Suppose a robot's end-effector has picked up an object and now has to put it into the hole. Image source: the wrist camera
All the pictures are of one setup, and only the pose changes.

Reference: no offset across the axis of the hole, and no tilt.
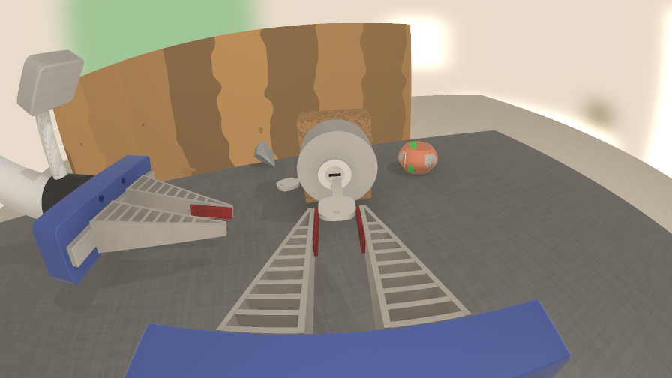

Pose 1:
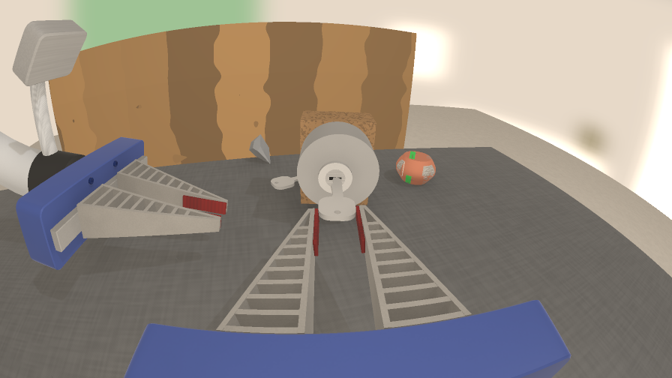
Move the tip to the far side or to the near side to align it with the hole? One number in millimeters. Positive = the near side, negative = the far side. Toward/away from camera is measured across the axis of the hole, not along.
-0.1

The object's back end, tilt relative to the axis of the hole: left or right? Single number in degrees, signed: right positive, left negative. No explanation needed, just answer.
0

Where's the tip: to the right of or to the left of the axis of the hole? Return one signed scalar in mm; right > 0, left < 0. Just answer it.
0.0

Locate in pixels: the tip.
[335, 178]

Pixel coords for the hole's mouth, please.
[335, 178]

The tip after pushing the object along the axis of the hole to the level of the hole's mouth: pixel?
[335, 178]

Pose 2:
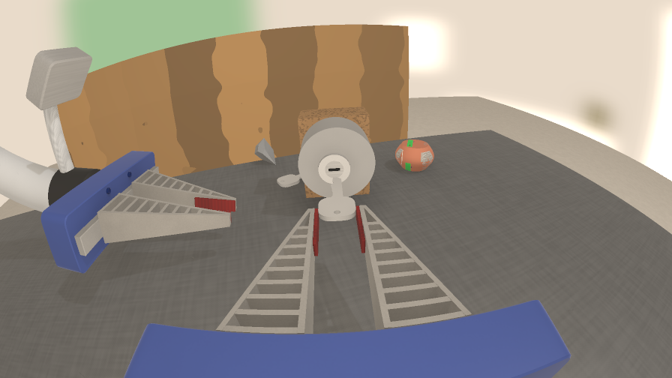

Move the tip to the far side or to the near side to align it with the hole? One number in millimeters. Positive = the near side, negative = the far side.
0.0

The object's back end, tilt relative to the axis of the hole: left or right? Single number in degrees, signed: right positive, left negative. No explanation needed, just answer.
0

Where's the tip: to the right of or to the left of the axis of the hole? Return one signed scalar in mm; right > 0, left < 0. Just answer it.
0.0

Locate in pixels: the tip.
[335, 178]

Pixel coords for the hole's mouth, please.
[334, 169]

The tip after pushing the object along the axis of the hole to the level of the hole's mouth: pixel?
[334, 169]

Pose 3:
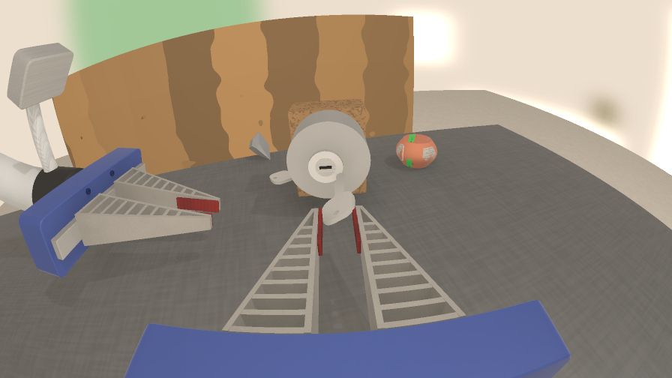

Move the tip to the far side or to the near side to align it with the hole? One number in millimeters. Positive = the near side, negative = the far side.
6.0

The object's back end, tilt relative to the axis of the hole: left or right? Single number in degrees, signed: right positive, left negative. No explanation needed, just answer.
-2

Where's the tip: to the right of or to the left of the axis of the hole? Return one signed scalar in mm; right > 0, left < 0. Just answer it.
9.9

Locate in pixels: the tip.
[339, 174]

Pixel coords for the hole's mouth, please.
[325, 167]

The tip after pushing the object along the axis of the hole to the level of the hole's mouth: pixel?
[339, 174]

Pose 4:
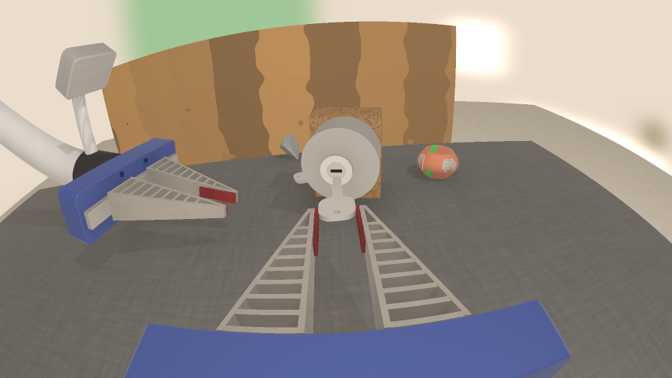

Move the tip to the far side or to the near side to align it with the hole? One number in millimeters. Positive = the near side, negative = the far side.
1.0

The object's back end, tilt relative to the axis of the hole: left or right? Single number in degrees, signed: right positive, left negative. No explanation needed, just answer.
11

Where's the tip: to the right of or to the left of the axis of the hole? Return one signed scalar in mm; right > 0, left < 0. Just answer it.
1.3

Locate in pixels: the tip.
[335, 178]

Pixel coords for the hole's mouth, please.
[336, 170]

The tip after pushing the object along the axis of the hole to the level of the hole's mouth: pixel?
[337, 172]

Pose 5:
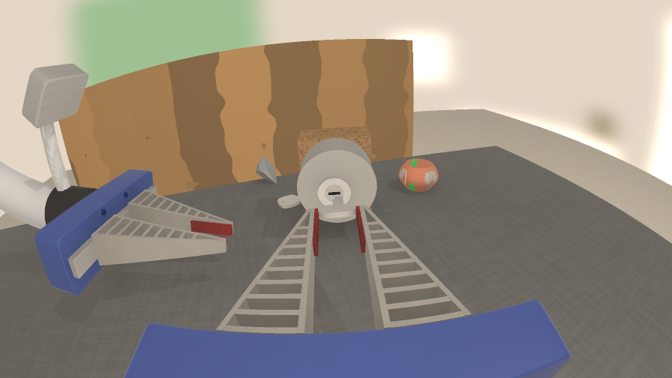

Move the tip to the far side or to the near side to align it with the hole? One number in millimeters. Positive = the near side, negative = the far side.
2.3

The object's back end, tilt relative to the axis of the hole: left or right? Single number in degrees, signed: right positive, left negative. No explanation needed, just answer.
-1

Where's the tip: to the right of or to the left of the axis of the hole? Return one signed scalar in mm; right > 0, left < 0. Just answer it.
2.0

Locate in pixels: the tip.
[337, 197]

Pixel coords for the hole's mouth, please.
[334, 193]

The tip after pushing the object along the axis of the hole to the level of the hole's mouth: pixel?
[337, 196]

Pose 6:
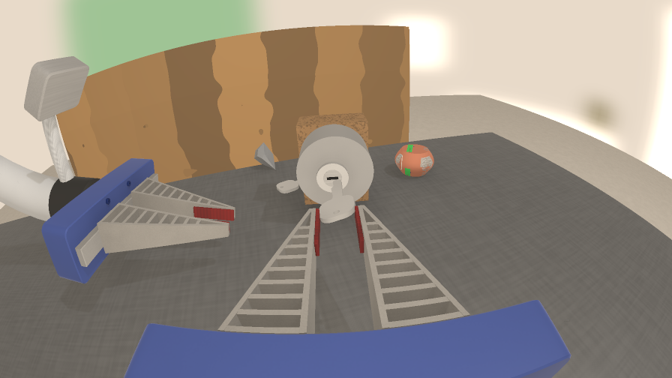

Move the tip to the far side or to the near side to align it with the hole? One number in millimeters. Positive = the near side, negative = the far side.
-3.5

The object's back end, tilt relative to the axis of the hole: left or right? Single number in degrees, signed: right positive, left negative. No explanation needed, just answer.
0

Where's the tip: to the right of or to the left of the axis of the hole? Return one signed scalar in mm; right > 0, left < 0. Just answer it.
2.2

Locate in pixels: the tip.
[335, 181]

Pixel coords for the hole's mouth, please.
[332, 178]

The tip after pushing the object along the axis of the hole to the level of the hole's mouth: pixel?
[335, 174]
